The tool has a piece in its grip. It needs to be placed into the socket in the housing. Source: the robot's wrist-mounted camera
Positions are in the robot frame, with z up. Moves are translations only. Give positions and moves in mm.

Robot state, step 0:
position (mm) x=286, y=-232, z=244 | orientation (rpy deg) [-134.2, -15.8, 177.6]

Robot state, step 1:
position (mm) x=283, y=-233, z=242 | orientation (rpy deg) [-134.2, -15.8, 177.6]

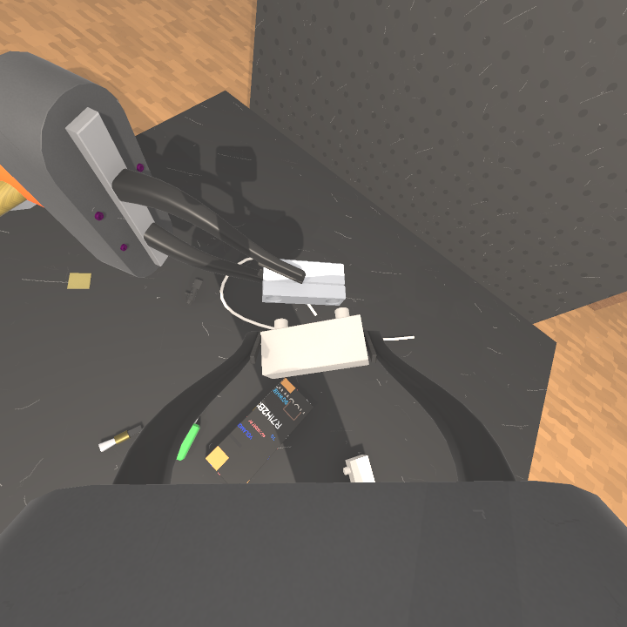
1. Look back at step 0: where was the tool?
x=286, y=-232, z=244

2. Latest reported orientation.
[-134.2, -15.8, 177.6]
